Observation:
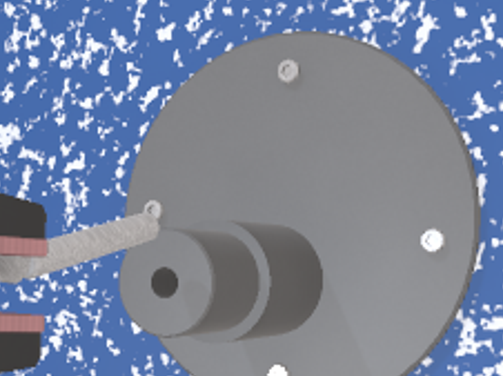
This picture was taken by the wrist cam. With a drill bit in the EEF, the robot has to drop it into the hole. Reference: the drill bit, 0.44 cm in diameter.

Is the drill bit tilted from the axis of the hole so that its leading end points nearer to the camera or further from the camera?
Nearer

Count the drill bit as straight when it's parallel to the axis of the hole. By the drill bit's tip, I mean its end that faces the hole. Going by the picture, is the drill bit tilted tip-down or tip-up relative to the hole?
tip-up

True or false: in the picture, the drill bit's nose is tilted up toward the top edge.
True

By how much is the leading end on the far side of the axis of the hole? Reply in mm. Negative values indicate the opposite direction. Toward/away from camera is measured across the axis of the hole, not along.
-0.5

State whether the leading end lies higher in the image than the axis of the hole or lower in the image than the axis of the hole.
Higher

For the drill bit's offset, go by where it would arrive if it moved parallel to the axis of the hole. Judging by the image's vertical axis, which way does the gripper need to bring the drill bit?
Down

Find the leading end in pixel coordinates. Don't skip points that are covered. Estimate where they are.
(148, 226)

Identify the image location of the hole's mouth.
(164, 282)

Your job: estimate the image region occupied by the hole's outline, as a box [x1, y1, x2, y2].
[151, 267, 178, 298]

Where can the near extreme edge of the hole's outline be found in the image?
(178, 283)

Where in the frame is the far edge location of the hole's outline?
(151, 282)

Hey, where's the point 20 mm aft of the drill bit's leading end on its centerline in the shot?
(66, 250)

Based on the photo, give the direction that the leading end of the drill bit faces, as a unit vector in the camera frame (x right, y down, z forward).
[0.53, -0.24, 0.81]

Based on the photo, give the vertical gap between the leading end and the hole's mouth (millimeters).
6.2

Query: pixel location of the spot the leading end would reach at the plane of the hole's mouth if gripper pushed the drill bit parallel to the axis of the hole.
(168, 227)

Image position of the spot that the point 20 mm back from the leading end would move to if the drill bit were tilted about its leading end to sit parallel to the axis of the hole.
(74, 220)

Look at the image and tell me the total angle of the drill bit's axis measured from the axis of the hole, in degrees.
13
